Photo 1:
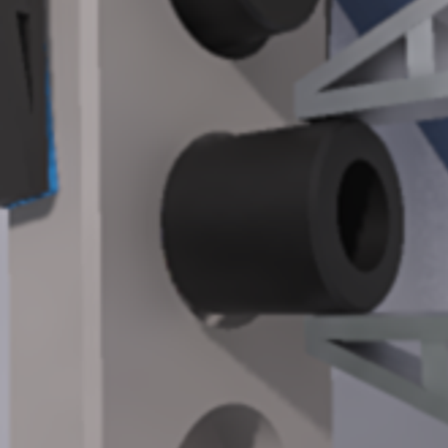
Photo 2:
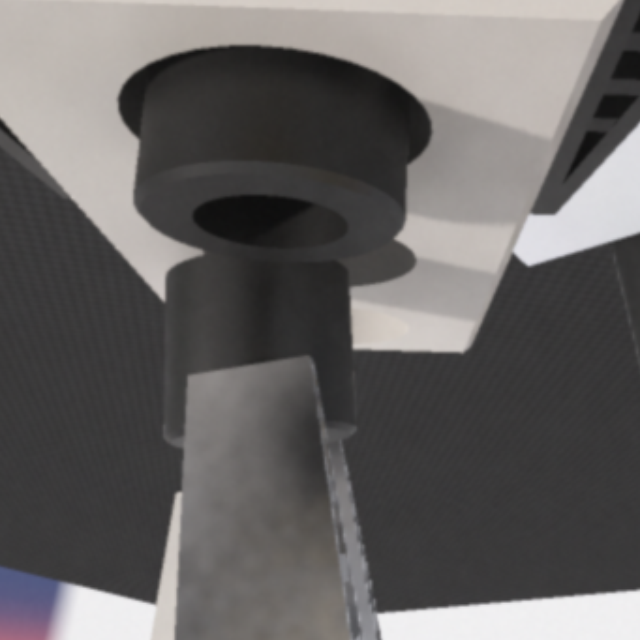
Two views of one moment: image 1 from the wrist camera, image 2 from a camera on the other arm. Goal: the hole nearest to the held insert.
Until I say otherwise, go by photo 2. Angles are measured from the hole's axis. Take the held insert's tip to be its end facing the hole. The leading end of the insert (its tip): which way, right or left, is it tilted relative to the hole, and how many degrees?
Left, 5°
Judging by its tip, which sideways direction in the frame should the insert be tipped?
Right
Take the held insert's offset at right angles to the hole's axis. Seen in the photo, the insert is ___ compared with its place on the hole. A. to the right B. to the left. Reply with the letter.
B
